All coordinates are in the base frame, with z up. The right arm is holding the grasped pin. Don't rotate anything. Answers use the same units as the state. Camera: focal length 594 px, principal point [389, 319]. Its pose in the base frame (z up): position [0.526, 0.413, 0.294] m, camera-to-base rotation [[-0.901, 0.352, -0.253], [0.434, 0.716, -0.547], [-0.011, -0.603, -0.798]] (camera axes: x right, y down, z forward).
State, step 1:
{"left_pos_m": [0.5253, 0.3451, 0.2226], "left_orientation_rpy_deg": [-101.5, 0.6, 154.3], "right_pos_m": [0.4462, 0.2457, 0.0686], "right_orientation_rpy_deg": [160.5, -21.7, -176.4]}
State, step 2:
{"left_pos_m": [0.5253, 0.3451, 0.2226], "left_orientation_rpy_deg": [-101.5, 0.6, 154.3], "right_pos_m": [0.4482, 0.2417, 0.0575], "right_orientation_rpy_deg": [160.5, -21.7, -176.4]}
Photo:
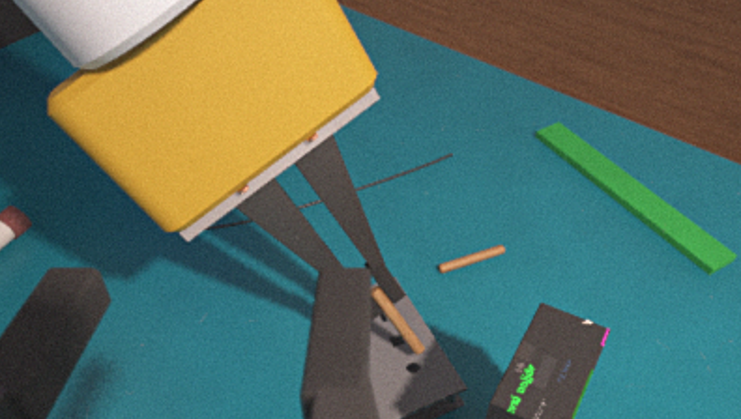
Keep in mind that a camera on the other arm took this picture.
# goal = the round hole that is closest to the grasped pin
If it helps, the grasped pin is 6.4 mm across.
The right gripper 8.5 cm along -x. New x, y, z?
[0.3632, 0.2417, 0.0575]
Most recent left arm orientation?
[-101.5, 0.6, 154.3]
